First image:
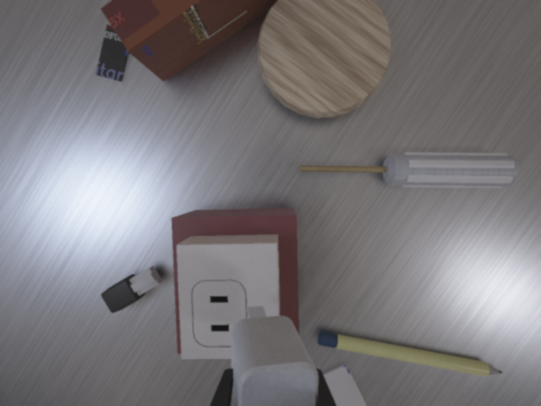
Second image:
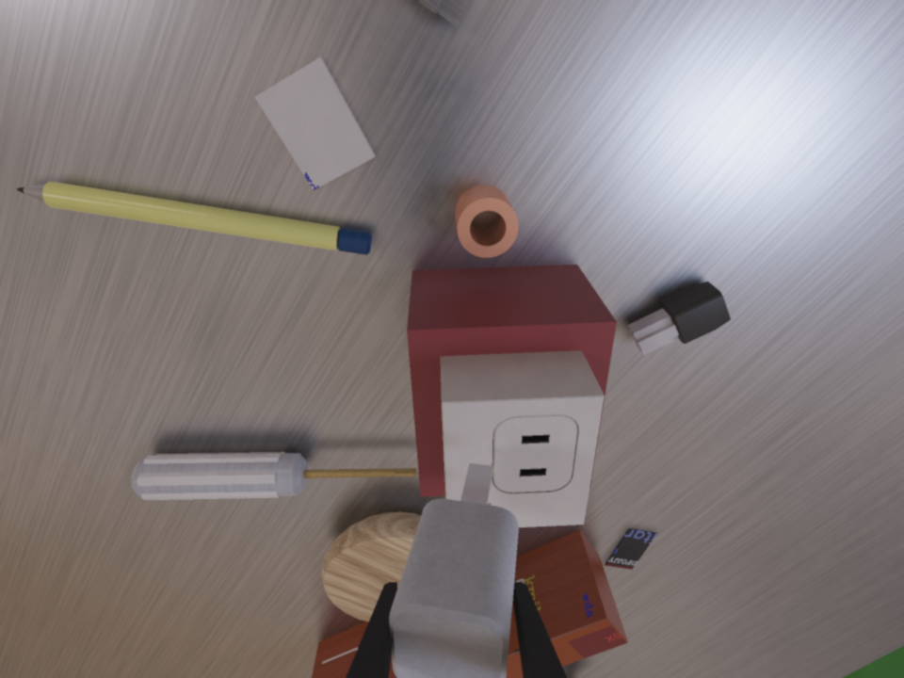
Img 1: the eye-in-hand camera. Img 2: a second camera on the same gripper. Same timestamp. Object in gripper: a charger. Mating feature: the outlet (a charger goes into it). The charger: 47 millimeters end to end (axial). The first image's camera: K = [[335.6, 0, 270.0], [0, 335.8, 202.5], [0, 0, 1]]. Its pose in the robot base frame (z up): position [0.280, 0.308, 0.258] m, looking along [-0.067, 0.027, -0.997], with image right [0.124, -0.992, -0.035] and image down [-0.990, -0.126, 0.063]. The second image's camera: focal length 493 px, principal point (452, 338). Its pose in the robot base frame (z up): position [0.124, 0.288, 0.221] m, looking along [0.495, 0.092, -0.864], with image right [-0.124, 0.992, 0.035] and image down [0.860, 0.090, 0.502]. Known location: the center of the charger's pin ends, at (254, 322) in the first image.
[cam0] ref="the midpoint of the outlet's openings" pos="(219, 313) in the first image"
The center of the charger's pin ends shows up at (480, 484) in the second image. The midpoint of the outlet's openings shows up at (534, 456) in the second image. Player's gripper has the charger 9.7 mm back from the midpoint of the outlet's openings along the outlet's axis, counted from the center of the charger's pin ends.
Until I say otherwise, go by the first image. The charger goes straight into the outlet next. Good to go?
Not yet. Swing the charger's rear end 13 degrees left, pivoting on its tip. Shift the charger 15.2 mm left and 5.5 mm away from the camera. Then guide it straight in.
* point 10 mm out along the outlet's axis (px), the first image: (214, 323)
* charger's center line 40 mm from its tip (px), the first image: (274, 391)
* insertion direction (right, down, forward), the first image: [0.03, -0.06, 1.00]
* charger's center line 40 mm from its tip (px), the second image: (453, 623)
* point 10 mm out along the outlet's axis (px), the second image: (540, 482)
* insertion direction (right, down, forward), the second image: [-0.03, -0.50, 0.86]
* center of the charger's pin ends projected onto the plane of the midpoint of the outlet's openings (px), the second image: (477, 458)
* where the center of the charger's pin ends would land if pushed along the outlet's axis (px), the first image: (256, 313)

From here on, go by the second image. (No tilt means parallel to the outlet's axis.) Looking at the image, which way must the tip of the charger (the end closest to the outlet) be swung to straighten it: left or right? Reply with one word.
left

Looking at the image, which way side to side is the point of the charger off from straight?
Right
